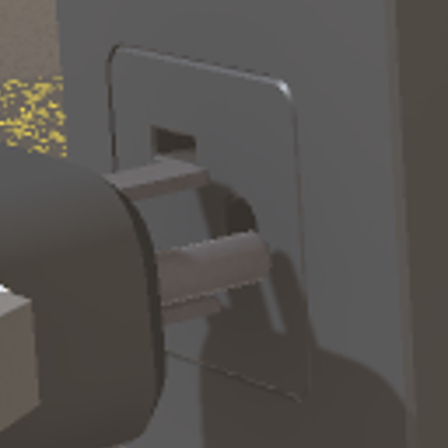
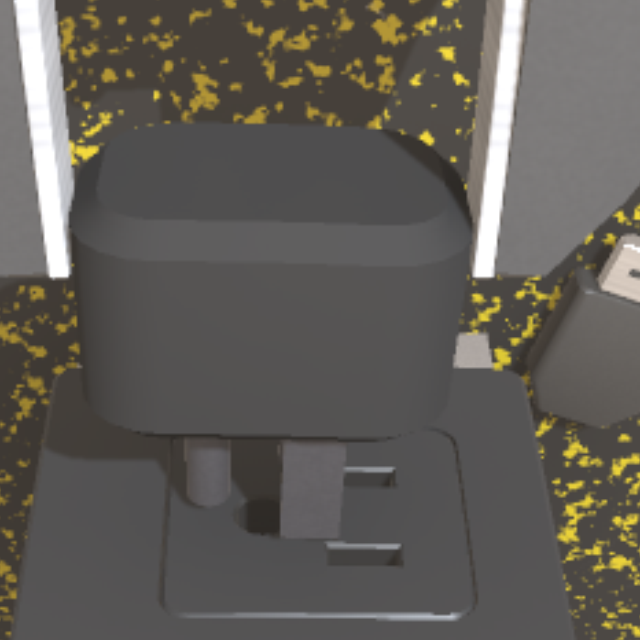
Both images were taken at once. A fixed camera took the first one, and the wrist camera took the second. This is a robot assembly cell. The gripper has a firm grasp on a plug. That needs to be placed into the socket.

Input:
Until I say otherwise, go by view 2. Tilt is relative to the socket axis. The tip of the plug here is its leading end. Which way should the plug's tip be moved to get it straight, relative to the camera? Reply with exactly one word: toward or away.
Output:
away
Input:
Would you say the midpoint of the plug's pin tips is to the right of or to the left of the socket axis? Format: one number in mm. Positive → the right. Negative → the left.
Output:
-6.1
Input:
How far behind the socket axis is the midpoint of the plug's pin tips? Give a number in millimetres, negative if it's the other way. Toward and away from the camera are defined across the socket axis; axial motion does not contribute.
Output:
1.2
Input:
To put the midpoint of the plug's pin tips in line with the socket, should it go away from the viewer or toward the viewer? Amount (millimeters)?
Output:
1.2 mm toward
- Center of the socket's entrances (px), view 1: [205, 218]
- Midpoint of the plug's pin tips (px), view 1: [227, 244]
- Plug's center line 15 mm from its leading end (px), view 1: [89, 276]
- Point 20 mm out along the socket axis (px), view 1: [24, 255]
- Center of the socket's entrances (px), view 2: [315, 514]
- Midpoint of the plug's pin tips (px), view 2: [261, 496]
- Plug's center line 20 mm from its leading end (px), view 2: [266, 351]
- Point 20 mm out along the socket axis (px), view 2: [320, 373]
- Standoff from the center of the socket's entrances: 1.5 mm
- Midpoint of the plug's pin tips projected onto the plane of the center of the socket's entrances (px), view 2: [261, 506]
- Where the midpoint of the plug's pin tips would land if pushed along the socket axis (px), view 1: [240, 241]
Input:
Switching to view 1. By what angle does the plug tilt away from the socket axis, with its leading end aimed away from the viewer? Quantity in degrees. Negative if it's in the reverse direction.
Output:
-2
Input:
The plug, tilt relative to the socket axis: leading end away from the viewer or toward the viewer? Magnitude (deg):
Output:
2° toward
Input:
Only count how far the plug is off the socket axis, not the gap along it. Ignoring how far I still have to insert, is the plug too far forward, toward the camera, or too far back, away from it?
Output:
It's too far forward.
